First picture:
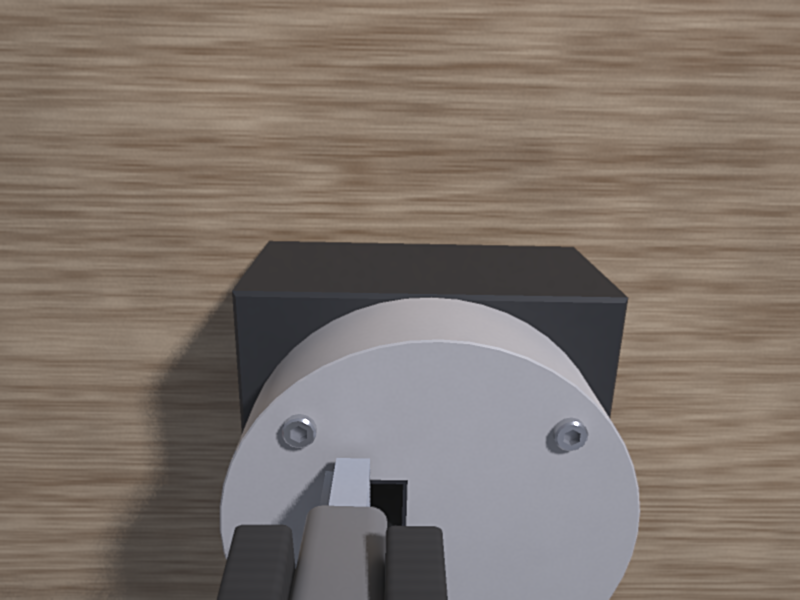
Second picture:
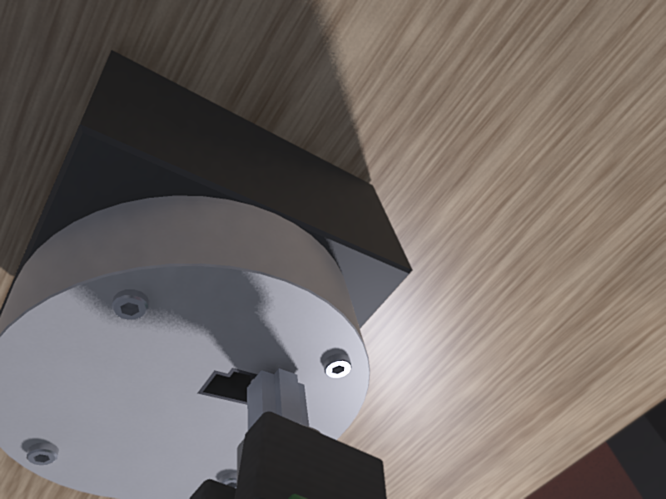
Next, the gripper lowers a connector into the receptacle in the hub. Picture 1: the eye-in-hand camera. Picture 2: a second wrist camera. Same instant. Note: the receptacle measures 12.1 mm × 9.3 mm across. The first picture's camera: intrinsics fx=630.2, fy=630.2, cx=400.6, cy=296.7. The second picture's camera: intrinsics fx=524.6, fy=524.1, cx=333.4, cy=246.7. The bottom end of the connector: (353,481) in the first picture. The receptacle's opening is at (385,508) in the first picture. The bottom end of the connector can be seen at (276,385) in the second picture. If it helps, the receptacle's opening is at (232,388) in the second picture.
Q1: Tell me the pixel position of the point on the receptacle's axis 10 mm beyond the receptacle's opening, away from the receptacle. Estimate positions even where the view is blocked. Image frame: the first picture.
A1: (385,541)
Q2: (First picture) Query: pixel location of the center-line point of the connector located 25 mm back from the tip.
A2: (341,583)
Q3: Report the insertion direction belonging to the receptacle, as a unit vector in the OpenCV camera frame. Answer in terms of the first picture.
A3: [-0.02, -0.33, 0.94]
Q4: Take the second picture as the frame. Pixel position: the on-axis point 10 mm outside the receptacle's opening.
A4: (234,425)
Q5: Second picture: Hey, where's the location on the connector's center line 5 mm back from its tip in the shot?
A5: (277,402)
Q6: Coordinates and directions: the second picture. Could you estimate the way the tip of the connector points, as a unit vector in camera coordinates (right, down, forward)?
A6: [-0.14, -0.57, 0.81]
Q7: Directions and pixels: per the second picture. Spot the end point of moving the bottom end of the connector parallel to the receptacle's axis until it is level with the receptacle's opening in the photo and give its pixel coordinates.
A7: (275,379)
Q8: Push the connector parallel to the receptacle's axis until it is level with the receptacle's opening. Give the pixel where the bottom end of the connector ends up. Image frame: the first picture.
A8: (354,475)
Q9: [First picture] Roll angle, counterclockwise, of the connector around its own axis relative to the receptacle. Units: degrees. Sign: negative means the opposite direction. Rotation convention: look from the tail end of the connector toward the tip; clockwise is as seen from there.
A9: 0.0
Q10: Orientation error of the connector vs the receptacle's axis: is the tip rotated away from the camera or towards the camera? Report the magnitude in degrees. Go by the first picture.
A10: Towards, 4.4°
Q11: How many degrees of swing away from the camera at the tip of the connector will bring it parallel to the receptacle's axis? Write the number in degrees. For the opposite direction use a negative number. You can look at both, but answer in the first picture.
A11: 4.4
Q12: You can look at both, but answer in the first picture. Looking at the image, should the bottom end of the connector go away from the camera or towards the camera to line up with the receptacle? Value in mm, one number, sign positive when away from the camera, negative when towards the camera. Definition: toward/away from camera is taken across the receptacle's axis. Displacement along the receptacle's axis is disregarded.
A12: 7.6
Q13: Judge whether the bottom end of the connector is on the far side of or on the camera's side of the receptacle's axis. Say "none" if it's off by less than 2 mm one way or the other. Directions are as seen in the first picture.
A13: Camera's side
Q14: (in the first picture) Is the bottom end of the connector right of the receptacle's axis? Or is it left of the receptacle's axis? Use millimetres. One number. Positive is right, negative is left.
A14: -6.7
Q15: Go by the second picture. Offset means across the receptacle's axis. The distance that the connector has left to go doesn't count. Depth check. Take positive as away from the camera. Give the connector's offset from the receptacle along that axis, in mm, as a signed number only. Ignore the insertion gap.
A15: -1.3
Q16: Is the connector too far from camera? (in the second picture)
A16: No
